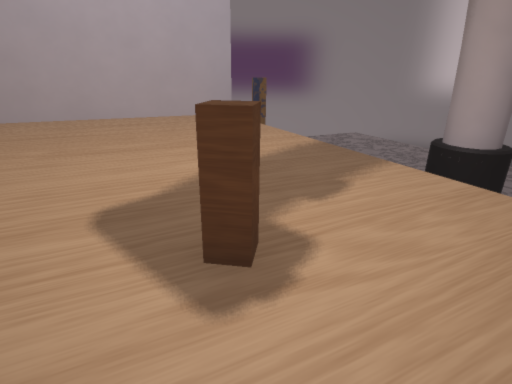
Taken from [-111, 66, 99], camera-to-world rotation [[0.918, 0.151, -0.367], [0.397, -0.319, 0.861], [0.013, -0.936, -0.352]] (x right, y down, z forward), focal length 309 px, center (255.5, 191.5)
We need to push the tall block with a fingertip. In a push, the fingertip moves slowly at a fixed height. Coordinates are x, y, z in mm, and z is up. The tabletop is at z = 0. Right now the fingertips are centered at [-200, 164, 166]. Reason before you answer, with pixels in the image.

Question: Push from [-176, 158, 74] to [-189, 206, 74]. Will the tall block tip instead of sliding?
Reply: Center of mass: [231, 184]
Path: [193, 148] to [226, 126]
The push is 74 mm up, and the edge of the base is 14 mm past the center of mass.
Tipping takes table friction over about 0.2, and most tables have more.
Answer: Yes
